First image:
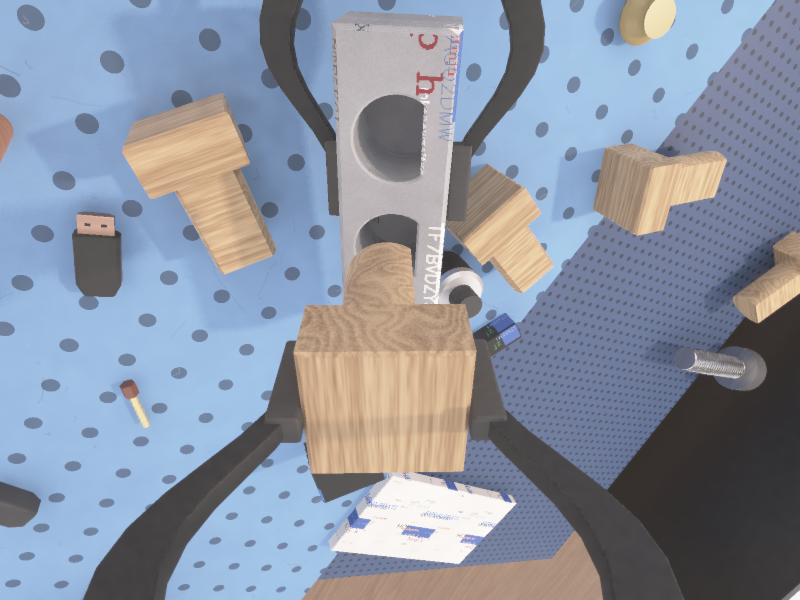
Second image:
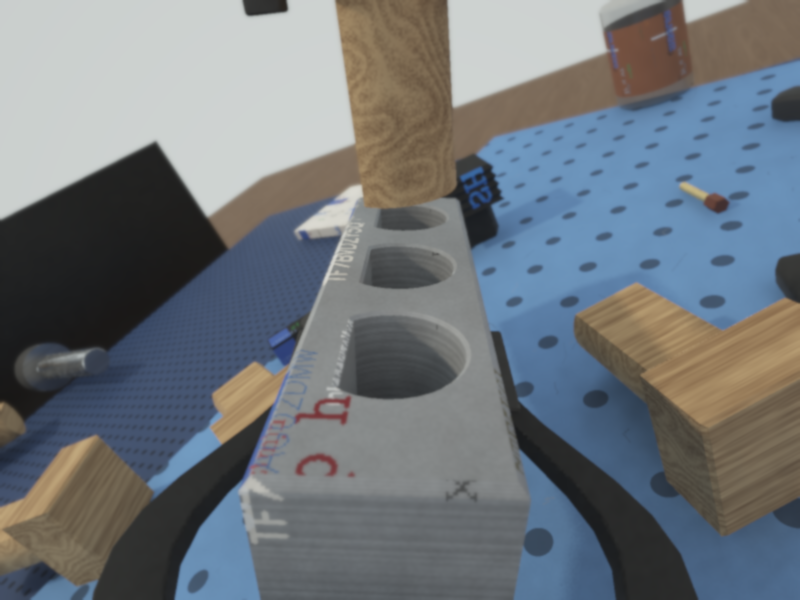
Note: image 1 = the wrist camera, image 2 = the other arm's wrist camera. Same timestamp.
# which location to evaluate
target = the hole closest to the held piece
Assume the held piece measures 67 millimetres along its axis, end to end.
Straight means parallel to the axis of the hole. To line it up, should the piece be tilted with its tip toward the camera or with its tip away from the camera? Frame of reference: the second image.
Tilt it 3.0° with its tip toward the camera.
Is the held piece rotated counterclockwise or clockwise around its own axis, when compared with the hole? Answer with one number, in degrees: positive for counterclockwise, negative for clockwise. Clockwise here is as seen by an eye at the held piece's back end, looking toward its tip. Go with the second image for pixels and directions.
1.8
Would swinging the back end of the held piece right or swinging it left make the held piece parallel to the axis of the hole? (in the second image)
Right
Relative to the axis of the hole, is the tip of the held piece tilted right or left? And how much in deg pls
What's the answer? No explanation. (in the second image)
6.1° right
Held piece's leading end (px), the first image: (387, 279)
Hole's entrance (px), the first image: (393, 250)
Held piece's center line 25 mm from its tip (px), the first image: (386, 319)
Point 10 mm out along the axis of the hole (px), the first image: (390, 263)
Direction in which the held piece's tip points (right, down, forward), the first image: [-0.02, -0.53, 0.84]
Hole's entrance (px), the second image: (398, 263)
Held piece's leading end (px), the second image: (399, 187)
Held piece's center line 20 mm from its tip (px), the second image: (390, 103)
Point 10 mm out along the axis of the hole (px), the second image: (399, 228)
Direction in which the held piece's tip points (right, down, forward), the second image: [0.10, 0.86, 0.50]
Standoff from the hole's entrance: 20.6 mm
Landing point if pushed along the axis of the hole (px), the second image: (399, 263)
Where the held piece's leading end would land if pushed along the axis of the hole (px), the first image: (393, 249)
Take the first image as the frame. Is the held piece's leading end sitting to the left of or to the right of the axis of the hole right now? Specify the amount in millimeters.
0.1 mm left
